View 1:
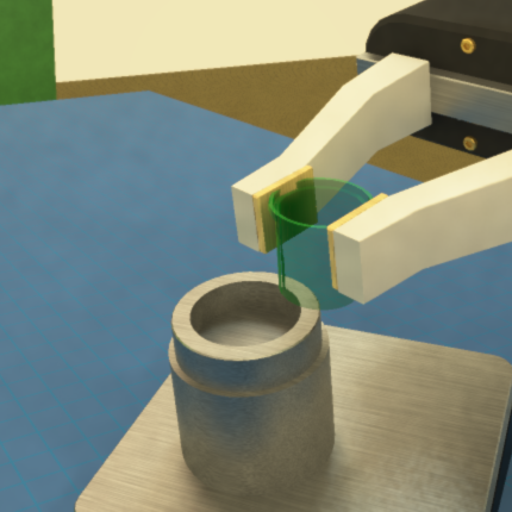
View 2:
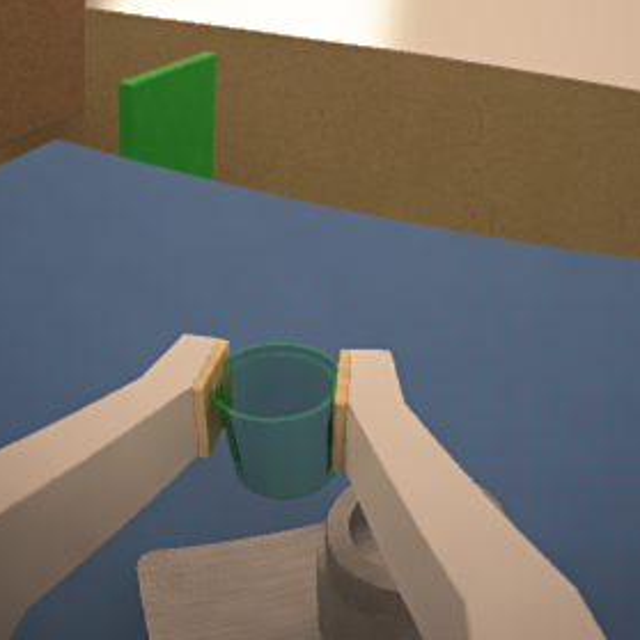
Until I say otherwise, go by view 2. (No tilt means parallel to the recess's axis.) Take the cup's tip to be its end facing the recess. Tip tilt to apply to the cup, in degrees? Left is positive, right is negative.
+3°
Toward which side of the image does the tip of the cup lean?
Right
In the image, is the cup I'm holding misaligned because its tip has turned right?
Yes
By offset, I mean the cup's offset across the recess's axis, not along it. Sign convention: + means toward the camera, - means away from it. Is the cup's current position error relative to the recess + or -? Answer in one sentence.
The error is +.
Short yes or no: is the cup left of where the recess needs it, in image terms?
Yes
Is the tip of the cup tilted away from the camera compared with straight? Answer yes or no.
yes
